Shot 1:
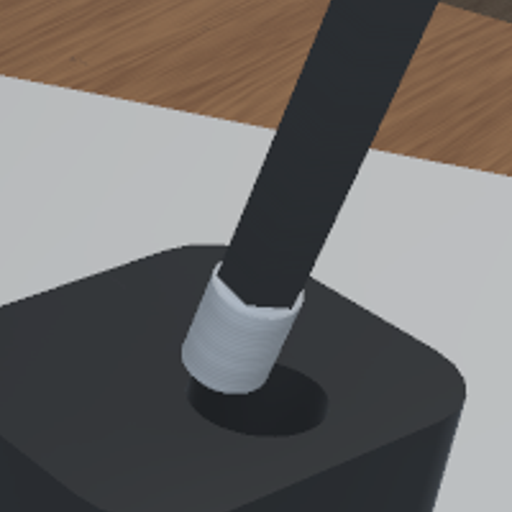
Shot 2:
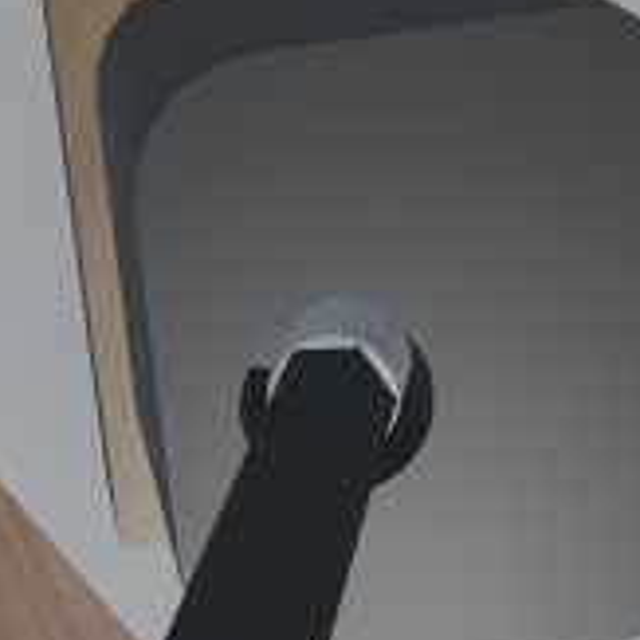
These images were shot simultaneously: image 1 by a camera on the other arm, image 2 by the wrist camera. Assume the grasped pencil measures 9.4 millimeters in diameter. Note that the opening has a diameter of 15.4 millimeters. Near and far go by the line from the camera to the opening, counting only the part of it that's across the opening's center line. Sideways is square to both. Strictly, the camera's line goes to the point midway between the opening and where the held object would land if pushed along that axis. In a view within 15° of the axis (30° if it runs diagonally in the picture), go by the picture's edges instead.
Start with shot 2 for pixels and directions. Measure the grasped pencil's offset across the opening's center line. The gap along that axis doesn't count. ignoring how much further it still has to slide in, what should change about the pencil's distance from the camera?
make it farther
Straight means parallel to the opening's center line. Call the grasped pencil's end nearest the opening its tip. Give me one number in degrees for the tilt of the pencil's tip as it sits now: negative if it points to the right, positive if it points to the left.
-13°
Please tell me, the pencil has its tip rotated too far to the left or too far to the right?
Too far to the right.
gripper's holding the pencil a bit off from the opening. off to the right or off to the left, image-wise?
to the right
